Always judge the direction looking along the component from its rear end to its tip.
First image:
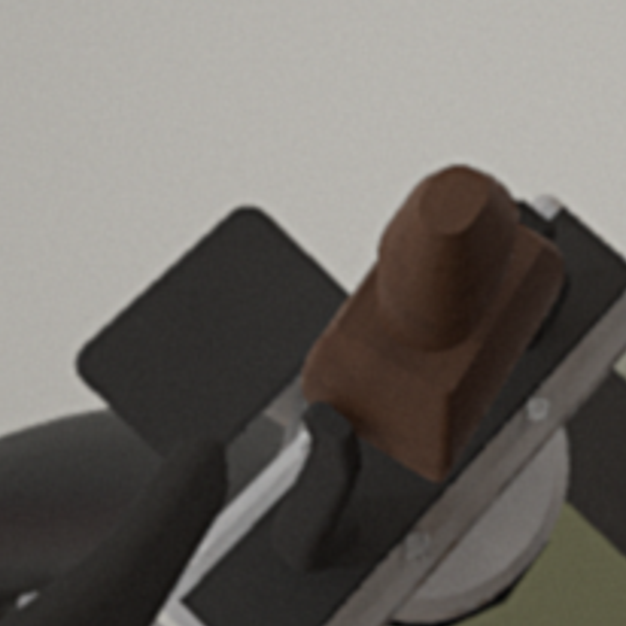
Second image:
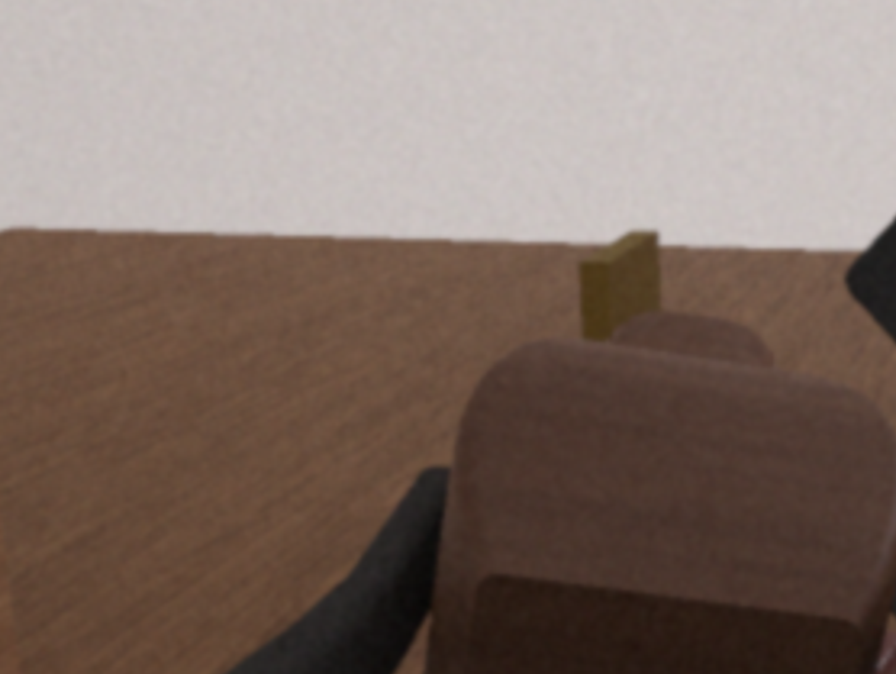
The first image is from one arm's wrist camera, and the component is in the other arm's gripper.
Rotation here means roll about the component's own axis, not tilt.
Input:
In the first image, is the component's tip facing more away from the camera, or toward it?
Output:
toward

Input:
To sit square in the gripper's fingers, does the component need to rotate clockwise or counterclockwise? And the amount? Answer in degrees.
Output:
12 degrees counterclockwise

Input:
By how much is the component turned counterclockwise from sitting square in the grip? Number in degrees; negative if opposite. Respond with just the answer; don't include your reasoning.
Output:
-12
